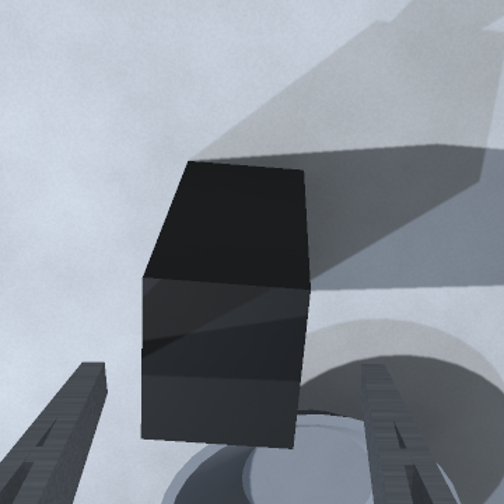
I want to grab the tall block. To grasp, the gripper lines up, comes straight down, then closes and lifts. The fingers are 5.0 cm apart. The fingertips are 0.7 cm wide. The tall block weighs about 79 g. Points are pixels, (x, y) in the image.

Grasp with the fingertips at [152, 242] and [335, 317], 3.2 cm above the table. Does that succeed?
Yes.
